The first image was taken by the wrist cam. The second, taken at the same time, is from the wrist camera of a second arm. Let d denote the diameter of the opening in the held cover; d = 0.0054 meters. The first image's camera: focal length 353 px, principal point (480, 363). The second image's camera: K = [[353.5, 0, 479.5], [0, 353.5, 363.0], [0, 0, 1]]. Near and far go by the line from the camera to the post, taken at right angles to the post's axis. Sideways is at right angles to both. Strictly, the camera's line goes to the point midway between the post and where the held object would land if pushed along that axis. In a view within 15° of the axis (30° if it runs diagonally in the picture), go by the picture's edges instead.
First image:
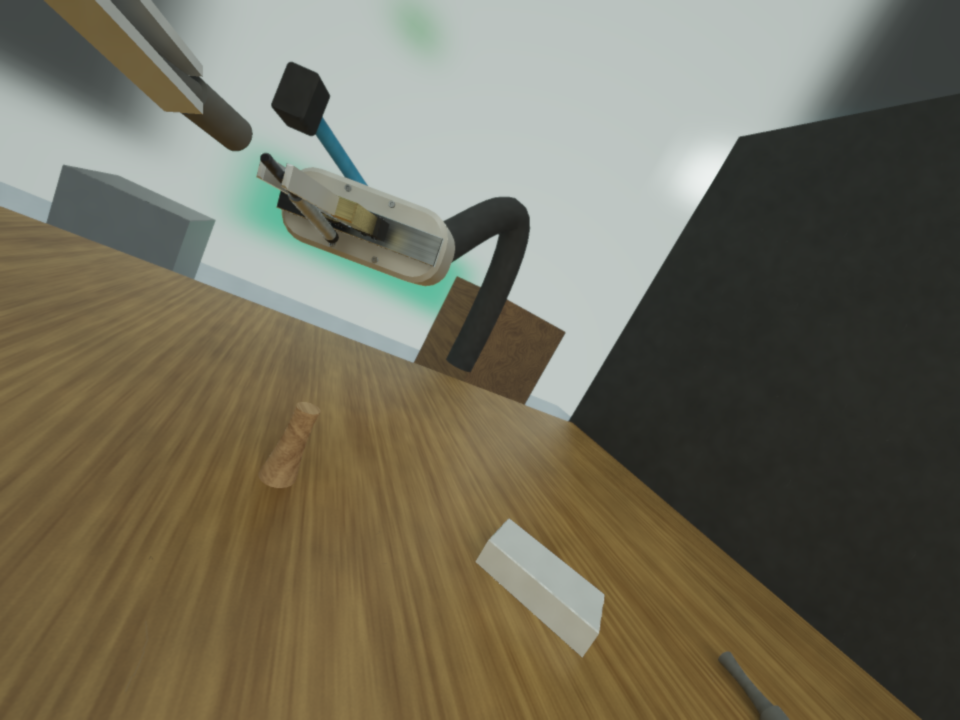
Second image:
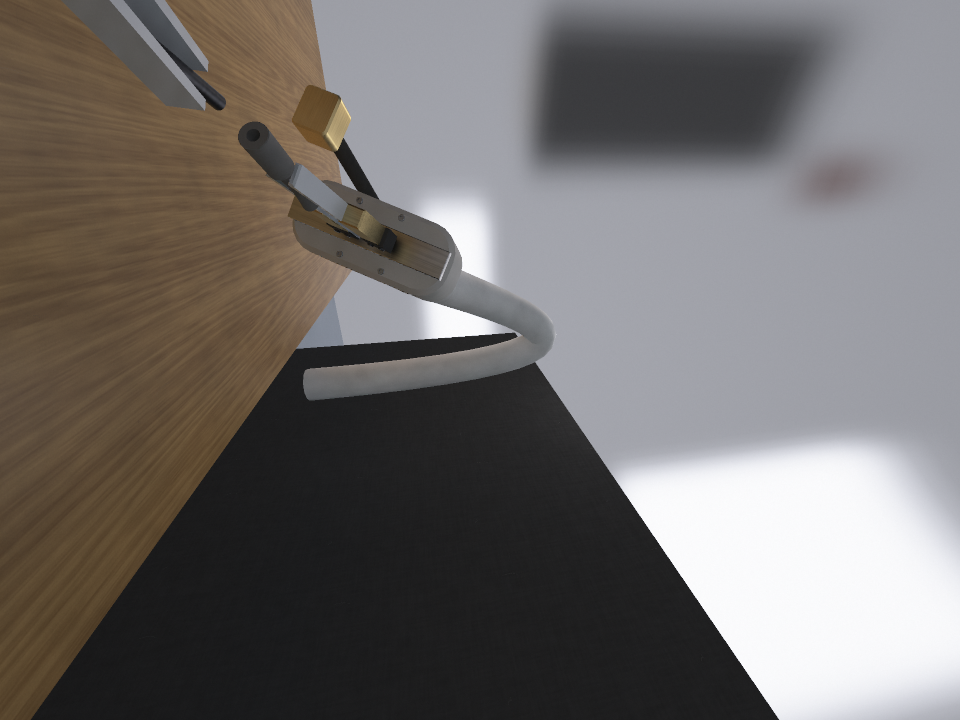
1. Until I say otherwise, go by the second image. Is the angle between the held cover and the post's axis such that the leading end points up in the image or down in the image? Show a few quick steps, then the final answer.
Leading end at (253, 135)
30 mm back along its center line: (293, 182)
If it were straight, that would be at (298, 171)
The difference has a component of 11.8 px down in the image
At about 2.11 px/mm, that's 11.8 / 2.11 = 5.6 mm
Its tail end leans asin(5.6 / 30) = 11° that way, so its leading end points up in the image
Final answer: up
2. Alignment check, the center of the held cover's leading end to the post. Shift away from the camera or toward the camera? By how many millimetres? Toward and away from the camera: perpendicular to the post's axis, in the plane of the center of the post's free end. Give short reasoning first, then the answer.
The second image: leading end at (253, 135), post at (221, 104)
The first image: leading end at (237, 135), post at (265, 157)
Let g be the gap along the axis, d the offset away from the second image's camera, and s the offset downward in the second image
s ≈ 1.2 mm
In the second image it looks 12.0 mm out along the axis: 0.73 g - 0.69 d = 12.0
In the first image it looks -2.5 mm across the axis (right is positive): -0.4 d - 0.92 s = -2.5
Solving: g = 19.7 mm, d = 3.5 mm
Final answer: toward, 3.5 mm
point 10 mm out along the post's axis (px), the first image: (252, 142)
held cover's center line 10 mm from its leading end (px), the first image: (214, 115)
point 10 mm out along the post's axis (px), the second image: (243, 122)
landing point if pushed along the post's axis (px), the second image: (210, 101)
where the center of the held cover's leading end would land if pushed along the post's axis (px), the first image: (264, 166)
